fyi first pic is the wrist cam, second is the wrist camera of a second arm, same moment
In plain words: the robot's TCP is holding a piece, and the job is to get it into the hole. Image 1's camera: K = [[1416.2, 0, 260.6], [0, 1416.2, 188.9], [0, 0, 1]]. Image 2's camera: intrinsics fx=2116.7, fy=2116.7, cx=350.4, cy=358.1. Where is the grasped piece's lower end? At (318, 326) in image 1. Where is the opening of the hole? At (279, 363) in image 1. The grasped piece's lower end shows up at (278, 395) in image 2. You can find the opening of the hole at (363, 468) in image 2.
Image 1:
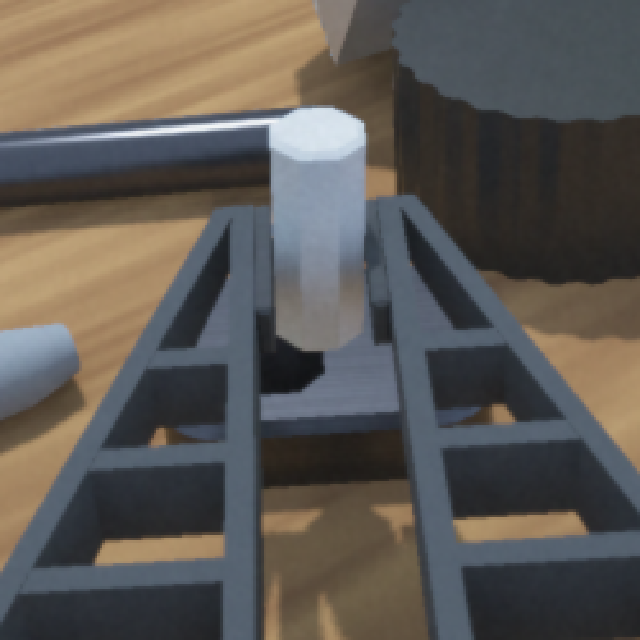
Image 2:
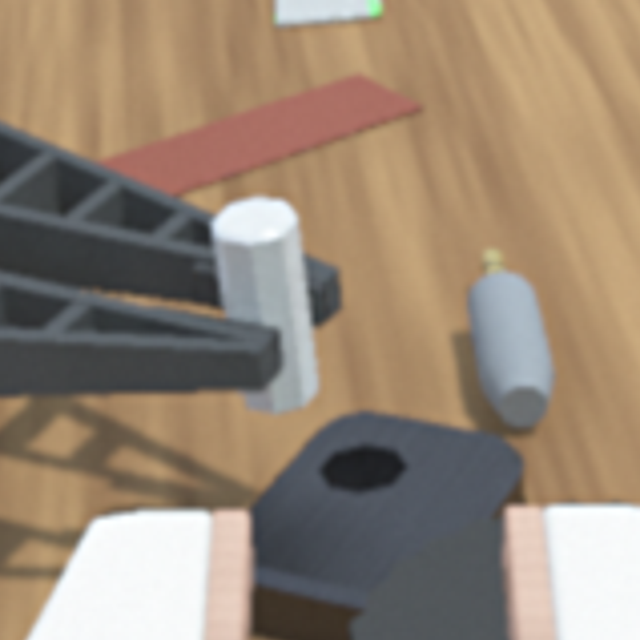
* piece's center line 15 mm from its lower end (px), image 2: (264, 290)
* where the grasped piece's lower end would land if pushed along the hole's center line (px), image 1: (324, 408)
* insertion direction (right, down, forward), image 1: [0.08, 0.82, 0.56]
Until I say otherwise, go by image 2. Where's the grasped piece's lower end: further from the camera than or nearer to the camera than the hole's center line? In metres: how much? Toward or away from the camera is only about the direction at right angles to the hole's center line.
0.0003 m nearer
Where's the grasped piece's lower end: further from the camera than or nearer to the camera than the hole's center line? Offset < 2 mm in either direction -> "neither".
neither
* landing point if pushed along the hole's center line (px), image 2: (287, 477)
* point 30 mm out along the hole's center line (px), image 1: (258, 149)
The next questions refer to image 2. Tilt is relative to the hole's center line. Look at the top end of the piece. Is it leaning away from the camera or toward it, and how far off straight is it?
Toward the camera, 3 degrees
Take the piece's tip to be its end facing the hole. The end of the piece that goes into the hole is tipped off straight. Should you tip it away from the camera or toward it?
toward
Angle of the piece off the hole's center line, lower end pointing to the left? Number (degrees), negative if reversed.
-1
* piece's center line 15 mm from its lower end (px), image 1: (317, 212)
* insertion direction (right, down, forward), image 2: [0.08, 0.86, 0.51]
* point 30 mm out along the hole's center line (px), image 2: (344, 256)
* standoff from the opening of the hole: 0.0121 m
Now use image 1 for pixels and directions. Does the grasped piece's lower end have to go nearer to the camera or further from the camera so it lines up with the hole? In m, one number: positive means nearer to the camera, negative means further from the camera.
-0.0082
